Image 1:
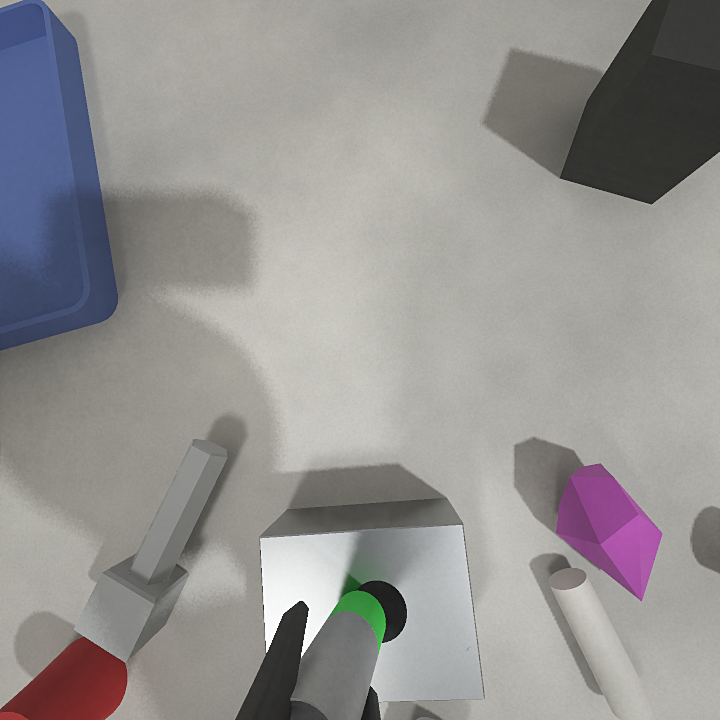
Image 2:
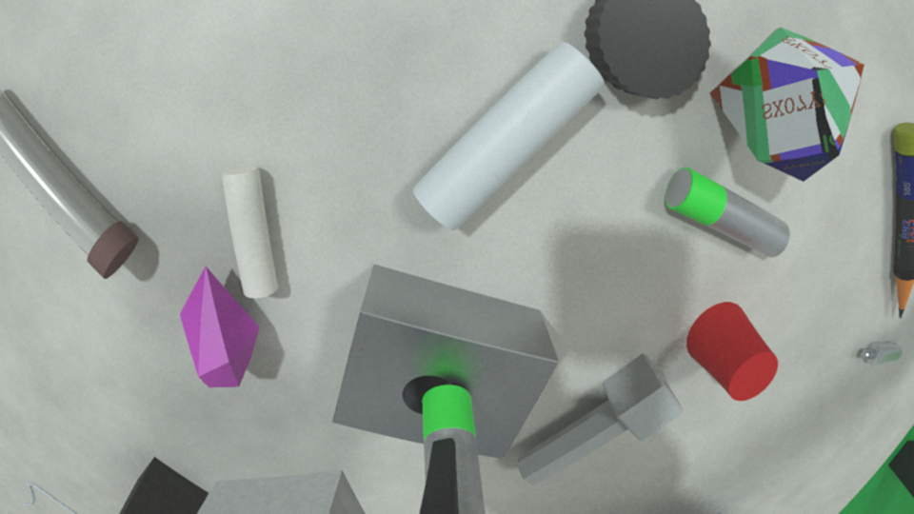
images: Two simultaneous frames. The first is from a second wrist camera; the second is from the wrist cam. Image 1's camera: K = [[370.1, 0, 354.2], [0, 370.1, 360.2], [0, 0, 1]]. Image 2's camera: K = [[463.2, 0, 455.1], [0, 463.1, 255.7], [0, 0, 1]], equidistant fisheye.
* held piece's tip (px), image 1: (359, 620)
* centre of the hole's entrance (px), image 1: (377, 611)
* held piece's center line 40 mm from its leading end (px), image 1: (316, 715)
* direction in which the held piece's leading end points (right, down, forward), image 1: [0.19, 0.26, 0.95]
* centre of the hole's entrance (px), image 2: (429, 396)
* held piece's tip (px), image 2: (446, 399)
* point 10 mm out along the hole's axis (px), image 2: (428, 419)
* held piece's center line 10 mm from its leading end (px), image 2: (448, 427)
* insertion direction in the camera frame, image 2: [-0.03, -0.41, 0.91]
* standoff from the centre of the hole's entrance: 1.3 mm
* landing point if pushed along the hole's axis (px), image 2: (446, 396)
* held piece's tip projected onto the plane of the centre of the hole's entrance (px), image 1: (359, 617)

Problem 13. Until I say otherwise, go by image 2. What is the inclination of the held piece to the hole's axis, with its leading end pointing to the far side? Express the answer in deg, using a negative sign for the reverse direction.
-9.8

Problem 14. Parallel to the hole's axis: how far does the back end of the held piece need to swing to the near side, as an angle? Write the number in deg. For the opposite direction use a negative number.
9.8

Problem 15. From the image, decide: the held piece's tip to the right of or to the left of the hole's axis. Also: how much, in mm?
right, 5.2 mm

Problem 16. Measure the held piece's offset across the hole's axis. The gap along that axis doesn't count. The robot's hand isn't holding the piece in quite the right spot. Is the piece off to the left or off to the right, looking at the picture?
It's off to the right.

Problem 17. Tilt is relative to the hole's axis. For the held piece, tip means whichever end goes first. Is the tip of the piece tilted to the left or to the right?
The tip is tilted to the left.

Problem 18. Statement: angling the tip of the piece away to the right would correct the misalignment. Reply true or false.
true
